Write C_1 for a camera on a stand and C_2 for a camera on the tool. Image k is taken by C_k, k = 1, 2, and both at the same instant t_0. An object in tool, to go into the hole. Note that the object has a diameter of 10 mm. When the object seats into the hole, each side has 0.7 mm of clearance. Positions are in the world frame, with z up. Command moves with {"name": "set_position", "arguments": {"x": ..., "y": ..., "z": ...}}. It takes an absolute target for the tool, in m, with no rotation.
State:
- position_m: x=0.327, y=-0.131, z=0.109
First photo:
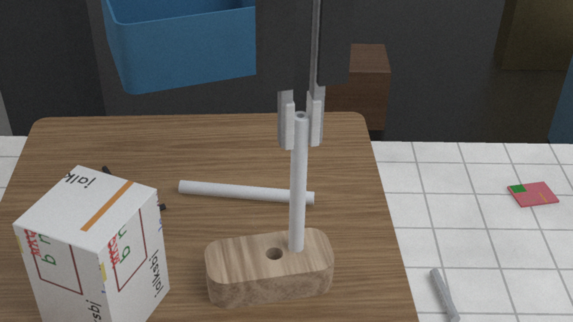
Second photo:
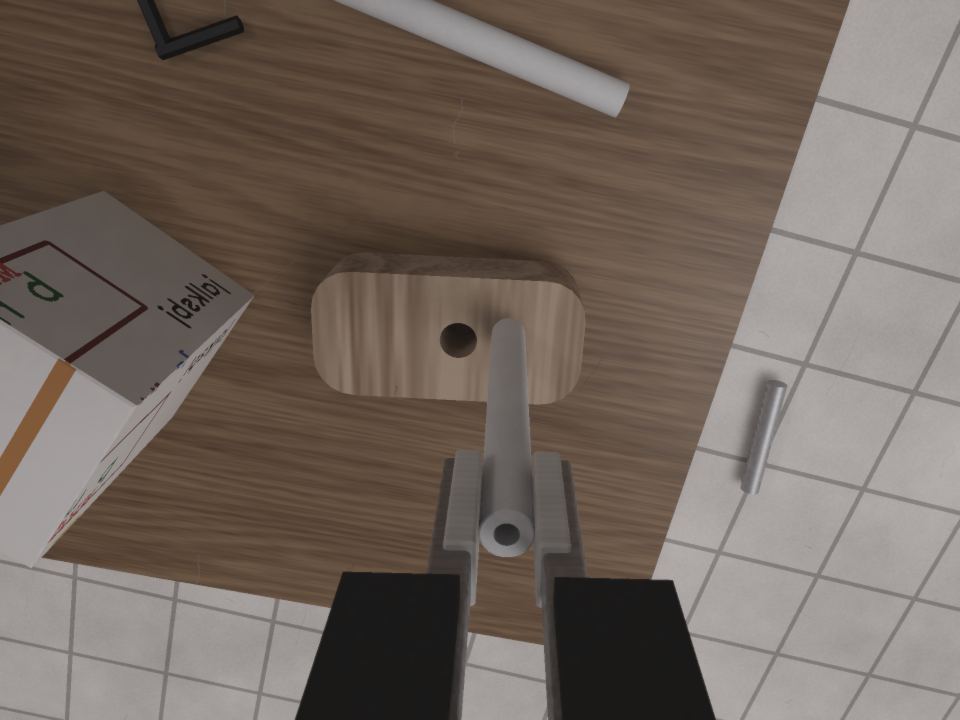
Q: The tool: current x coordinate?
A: 0.327 m
